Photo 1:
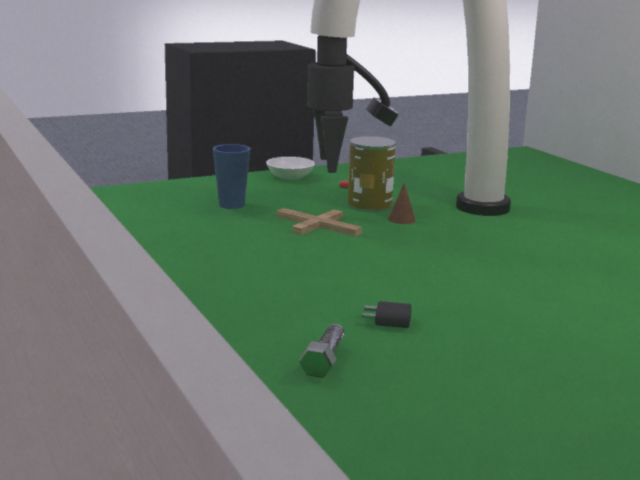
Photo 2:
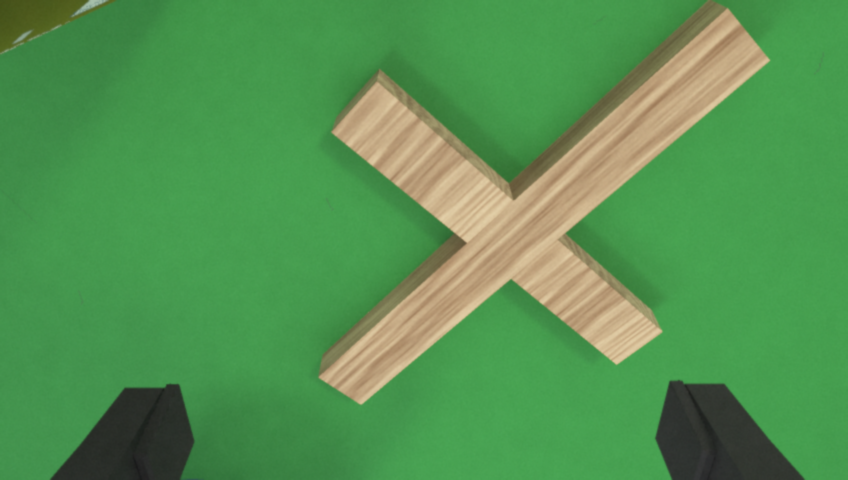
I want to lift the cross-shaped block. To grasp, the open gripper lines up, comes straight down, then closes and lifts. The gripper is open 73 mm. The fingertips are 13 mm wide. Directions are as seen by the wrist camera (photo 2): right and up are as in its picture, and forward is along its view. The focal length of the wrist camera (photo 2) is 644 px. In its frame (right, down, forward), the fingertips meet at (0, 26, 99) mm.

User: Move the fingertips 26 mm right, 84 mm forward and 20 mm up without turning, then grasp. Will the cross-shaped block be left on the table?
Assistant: No.

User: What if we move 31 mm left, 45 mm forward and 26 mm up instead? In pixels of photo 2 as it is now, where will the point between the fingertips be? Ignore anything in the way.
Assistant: (285, 241)

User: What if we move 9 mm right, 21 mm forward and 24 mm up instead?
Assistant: (474, 252)

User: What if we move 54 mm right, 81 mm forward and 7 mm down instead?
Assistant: (615, 358)

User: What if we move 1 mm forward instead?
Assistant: (424, 408)

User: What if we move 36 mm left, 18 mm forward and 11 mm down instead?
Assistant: (228, 444)

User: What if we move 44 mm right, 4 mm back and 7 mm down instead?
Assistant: (719, 467)

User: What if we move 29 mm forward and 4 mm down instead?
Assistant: (424, 391)
